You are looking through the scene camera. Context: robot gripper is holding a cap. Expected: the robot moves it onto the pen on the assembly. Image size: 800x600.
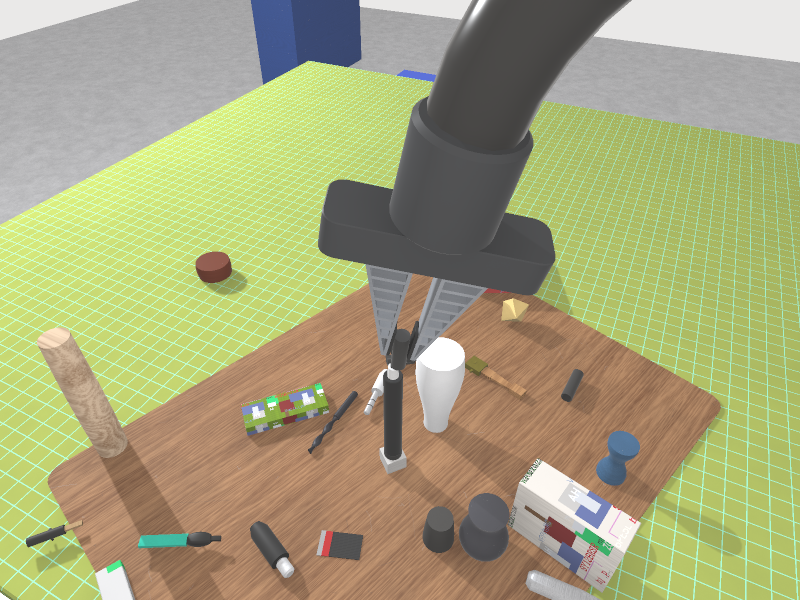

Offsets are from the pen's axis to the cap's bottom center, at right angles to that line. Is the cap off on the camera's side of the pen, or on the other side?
the camera's side

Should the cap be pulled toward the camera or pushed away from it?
pushed

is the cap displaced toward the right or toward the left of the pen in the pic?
toward the right

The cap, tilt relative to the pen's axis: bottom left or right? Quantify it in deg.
left, 4 degrees

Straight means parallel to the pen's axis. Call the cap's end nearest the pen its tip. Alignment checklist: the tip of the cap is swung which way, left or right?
left

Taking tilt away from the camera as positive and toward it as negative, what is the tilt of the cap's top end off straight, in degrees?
-11°

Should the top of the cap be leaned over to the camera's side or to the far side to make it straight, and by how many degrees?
To the far side, 11 degrees.
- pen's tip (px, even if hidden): [393, 360]
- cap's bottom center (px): [398, 364]
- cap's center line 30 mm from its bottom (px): [401, 342]
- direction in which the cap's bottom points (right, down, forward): [-0.06, 0.62, 0.78]
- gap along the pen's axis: 1.5 mm
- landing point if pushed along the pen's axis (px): [398, 365]
